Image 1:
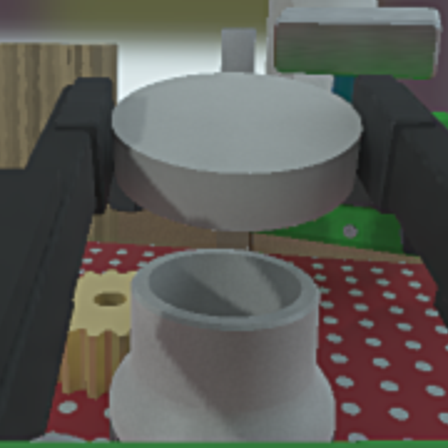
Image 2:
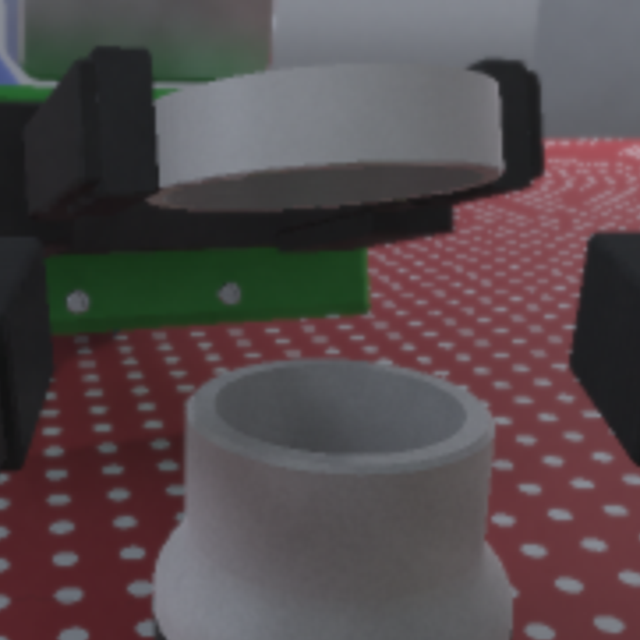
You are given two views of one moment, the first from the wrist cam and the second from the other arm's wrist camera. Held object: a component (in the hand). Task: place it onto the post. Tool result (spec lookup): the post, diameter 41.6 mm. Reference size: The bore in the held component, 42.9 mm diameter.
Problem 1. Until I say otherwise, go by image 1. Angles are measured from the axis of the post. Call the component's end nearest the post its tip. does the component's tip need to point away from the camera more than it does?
no

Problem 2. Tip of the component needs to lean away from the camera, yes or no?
No

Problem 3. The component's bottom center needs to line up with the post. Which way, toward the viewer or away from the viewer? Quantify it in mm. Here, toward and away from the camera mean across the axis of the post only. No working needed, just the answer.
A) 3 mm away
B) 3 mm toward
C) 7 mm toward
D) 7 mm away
D

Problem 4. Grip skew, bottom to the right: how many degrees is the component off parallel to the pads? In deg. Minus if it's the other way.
0

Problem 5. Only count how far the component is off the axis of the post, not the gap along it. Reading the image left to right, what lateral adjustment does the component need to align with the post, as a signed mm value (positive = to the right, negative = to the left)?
-1 mm
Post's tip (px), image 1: (224, 280)
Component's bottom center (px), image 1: (232, 164)
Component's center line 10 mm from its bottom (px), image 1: (233, 119)
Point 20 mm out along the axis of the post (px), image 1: (226, 193)
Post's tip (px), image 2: (338, 404)
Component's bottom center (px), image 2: (320, 190)
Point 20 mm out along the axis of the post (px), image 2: (344, 261)
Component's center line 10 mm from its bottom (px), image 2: (316, 116)
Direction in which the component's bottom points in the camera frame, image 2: [0.06, 1.00, 0.01]
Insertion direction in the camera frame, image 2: [-0.01, 0.96, 0.27]
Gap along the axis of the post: 28 mm
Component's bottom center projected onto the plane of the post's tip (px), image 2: (312, 387)
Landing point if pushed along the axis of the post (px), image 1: (228, 295)
